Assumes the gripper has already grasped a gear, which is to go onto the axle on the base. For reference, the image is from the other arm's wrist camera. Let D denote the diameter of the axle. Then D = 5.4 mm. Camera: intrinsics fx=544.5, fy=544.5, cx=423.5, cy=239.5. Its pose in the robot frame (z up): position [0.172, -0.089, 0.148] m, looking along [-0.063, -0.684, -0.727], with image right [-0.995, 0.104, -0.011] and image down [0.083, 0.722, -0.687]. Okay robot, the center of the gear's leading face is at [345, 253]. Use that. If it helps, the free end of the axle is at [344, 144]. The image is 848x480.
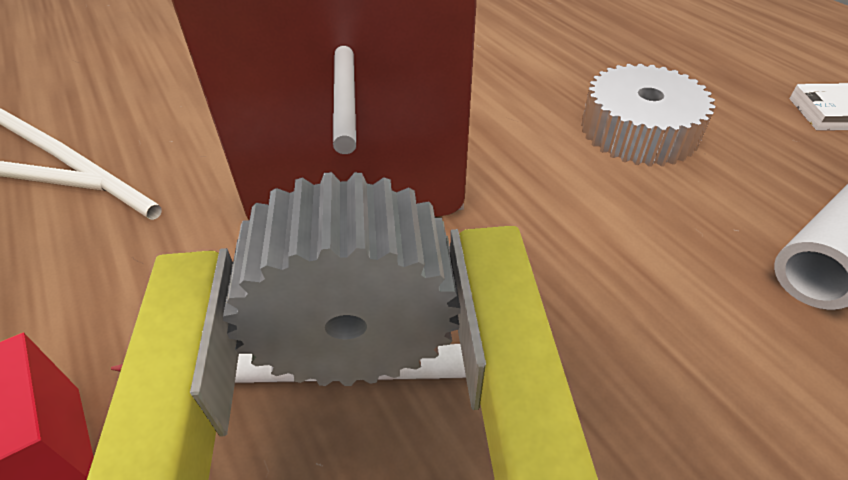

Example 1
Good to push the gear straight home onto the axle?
Not yet. Move the gear 0.7 mm toward the viewer. Then guide it straight on.
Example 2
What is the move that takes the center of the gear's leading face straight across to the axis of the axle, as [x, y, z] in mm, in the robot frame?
[0.0, 0.0, 0.7]
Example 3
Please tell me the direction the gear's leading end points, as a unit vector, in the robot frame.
[0.00, -1.00, 0.00]
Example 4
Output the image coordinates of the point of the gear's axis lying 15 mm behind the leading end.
[345, 315]
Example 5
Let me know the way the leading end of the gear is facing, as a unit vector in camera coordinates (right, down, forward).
[-0.10, -0.72, 0.69]
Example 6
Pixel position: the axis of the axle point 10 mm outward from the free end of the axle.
[344, 171]
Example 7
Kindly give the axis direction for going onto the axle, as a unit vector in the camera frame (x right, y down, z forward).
[-0.10, -0.72, 0.68]
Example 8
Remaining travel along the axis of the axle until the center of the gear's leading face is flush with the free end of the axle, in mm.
34.0 mm
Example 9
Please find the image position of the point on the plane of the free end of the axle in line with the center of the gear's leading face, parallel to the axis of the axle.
[344, 147]
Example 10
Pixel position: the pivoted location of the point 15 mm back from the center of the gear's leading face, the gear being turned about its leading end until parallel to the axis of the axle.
[346, 316]
